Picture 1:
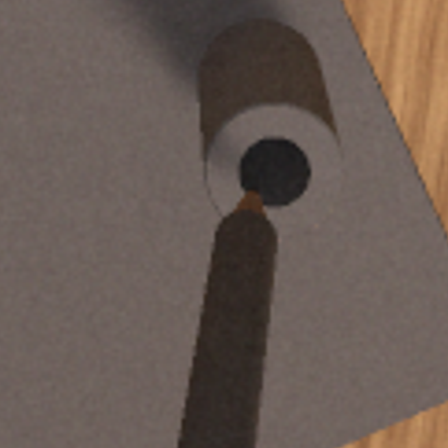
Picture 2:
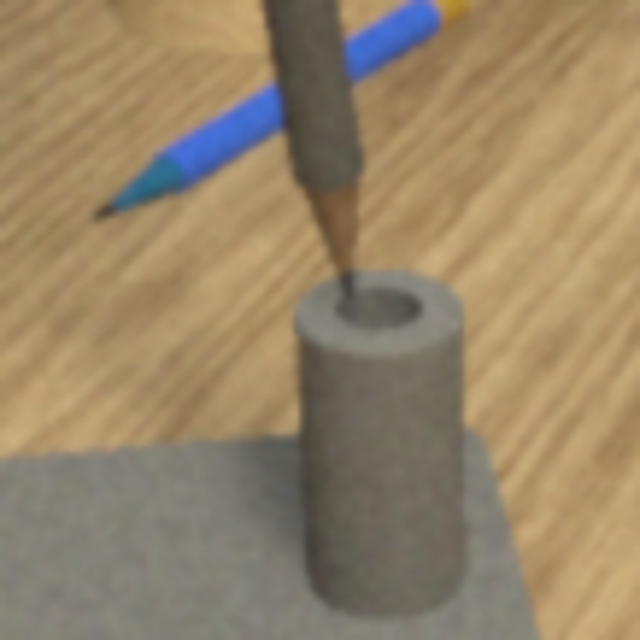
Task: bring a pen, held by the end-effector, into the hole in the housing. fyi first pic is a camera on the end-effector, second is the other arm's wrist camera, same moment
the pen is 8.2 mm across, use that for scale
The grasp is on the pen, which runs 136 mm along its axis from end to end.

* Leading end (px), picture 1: (253, 187)
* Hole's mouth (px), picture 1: (274, 172)
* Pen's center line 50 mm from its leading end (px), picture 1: (226, 376)
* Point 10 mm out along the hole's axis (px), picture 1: (279, 201)
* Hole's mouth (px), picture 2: (378, 308)
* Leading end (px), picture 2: (350, 296)
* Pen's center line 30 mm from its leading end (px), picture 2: (309, 57)
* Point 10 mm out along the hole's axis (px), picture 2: (376, 231)
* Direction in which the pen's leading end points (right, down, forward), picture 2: [0.18, 0.82, 0.54]
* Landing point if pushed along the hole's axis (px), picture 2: (350, 311)
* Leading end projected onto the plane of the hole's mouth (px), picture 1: (253, 181)

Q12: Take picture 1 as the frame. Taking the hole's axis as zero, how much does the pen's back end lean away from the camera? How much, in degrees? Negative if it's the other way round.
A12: 1.3

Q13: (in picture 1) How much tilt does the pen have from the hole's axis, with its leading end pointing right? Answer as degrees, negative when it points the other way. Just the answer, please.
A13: 6.6

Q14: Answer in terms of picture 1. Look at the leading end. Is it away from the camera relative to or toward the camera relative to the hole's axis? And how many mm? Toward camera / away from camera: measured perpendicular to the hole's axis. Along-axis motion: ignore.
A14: Away, 0.9 mm

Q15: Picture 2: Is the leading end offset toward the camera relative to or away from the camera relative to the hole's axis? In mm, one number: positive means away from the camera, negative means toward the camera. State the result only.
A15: -0.4

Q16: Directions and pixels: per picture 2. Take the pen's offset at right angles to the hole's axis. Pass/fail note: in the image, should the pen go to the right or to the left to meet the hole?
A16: To the right

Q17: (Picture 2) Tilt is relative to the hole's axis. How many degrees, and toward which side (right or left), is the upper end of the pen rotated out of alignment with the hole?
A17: 6.7° to the left

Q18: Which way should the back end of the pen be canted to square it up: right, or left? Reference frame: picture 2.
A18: It should be canted right.
